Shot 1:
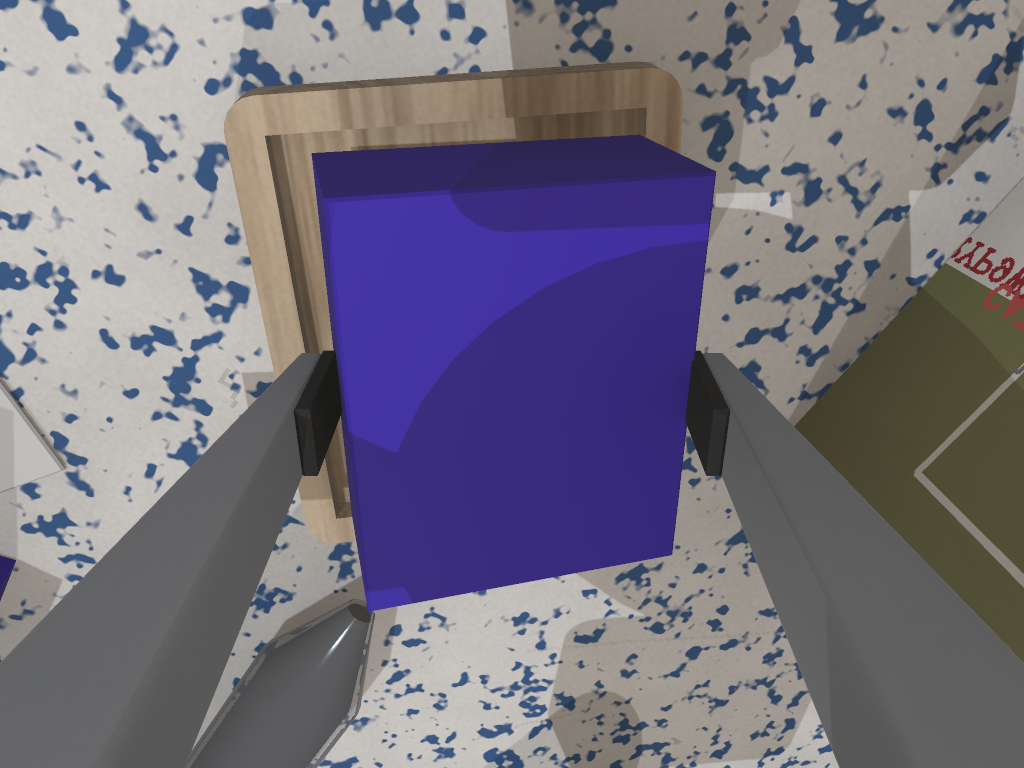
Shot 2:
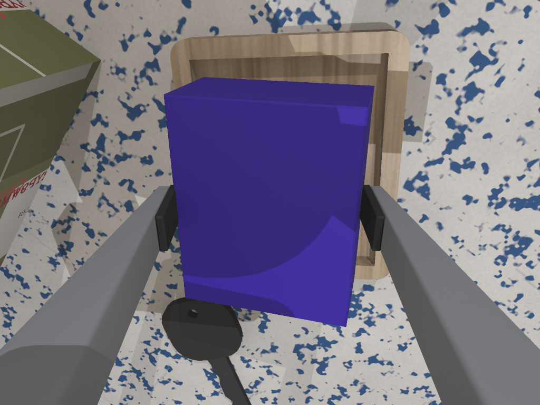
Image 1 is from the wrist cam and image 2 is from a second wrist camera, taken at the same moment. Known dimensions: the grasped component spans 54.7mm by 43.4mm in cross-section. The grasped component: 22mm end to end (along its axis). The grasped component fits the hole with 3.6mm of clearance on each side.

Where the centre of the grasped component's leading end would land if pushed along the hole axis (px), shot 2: [285, 176]
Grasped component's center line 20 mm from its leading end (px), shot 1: [524, 400]
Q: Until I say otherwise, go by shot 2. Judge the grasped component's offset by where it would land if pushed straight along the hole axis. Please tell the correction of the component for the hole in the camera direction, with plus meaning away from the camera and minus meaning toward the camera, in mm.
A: -2 mm
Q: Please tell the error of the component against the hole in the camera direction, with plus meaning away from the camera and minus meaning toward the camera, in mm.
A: +2 mm
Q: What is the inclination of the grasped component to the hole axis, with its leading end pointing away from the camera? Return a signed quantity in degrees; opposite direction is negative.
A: -2
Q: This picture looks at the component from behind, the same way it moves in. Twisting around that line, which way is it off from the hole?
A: Clockwise.
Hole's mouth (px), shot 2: [289, 171]
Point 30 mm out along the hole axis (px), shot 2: [277, 220]
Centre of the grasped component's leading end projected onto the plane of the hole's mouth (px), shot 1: [482, 323]
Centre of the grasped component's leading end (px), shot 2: [283, 182]
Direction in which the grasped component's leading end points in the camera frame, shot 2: [0.26, -0.42, 0.87]
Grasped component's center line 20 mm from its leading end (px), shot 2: [263, 214]
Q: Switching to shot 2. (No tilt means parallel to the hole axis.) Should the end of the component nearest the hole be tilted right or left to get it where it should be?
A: left
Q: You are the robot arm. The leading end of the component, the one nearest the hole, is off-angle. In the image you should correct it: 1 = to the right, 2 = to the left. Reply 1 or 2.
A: 2
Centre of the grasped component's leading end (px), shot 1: [485, 336]
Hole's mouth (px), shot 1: [475, 333]
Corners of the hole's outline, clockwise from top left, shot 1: [264, 135], [646, 107], [635, 484], [336, 518]
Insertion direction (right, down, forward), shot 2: [0.13, -0.43, 0.89]
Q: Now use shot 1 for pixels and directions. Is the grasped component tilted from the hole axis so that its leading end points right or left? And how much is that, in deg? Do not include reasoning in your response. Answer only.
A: Left, 8°
